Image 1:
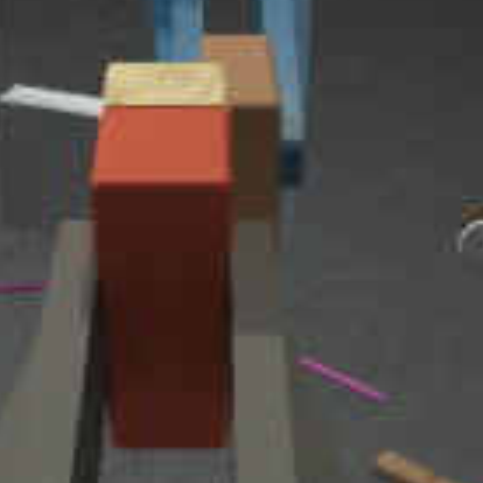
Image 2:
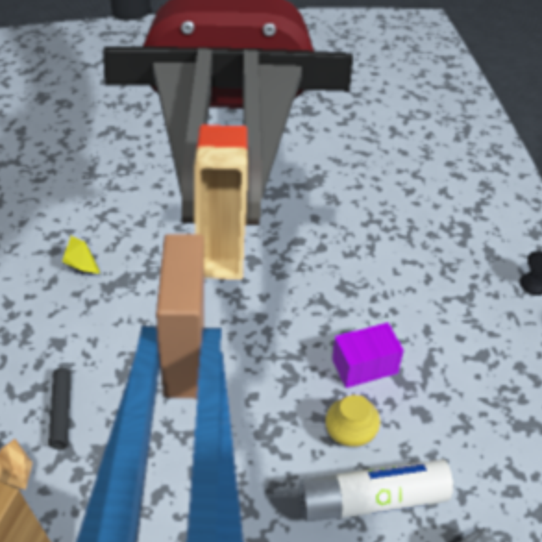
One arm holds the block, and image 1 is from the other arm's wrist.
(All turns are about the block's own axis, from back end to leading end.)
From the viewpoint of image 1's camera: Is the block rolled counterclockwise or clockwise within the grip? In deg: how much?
0°
